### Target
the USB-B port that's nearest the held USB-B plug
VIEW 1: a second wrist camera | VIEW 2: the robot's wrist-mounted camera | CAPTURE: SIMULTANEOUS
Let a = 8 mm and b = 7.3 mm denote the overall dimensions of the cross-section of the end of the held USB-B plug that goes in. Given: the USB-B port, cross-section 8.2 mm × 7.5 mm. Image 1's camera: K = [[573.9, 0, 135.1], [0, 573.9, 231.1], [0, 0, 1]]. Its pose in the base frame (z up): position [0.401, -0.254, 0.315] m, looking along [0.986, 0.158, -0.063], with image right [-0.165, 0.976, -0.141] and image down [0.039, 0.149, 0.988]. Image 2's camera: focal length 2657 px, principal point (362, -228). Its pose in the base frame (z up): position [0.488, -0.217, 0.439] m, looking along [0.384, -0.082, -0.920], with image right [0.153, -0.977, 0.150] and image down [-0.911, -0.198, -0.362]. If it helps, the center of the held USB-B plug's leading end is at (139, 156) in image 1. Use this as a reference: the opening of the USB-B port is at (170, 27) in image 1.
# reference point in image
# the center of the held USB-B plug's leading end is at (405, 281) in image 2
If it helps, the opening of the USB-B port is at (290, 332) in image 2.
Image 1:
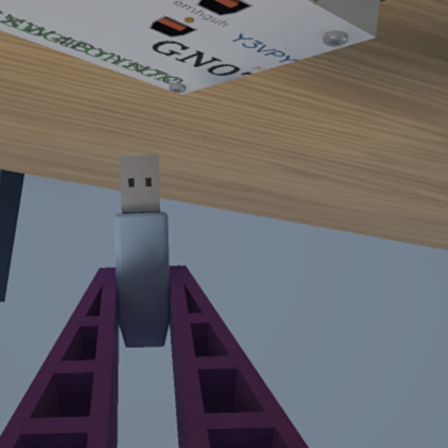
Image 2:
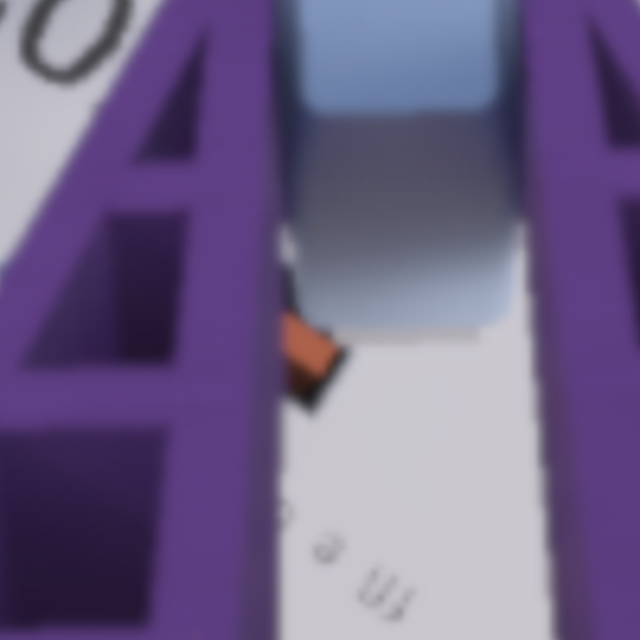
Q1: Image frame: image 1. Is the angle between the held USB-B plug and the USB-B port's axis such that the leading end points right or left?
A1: Left

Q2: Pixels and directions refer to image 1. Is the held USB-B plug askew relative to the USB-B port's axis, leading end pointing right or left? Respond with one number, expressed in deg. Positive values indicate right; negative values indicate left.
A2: -10

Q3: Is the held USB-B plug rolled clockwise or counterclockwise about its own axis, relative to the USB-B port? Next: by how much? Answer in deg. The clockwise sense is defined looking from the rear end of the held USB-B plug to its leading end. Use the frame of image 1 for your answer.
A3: Counterclockwise, 33°

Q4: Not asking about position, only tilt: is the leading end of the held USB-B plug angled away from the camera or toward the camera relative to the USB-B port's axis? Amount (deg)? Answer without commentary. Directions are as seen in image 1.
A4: Toward, 6°

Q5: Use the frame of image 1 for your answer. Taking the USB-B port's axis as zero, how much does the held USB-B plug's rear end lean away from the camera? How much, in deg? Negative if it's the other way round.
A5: 6

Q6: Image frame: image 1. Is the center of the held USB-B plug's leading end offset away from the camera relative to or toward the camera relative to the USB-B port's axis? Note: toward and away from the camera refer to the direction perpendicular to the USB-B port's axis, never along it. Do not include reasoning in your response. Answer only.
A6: Toward
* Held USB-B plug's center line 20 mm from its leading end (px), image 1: (142, 250)
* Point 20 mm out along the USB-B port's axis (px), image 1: (158, 117)
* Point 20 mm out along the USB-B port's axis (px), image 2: (332, 275)
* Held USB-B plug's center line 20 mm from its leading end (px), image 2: (401, 161)
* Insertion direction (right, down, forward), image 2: [-0.15, 0.36, 0.92]
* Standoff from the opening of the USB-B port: 29.2 mm
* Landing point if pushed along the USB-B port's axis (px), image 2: (332, 363)
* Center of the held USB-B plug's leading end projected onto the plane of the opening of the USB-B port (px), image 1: (158, 22)

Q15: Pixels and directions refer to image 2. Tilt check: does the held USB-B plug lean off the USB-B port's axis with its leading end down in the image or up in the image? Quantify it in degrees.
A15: Down, 6°
